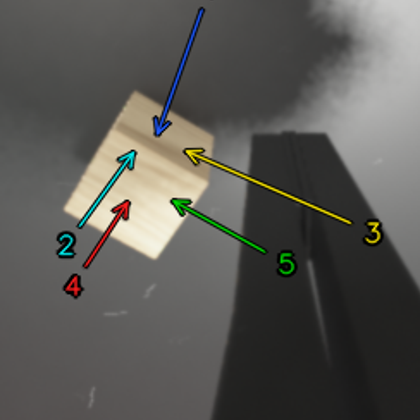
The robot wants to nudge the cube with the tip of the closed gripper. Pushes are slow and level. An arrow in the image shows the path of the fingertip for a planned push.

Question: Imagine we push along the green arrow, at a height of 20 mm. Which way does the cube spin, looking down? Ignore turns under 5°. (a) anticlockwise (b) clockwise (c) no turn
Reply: c
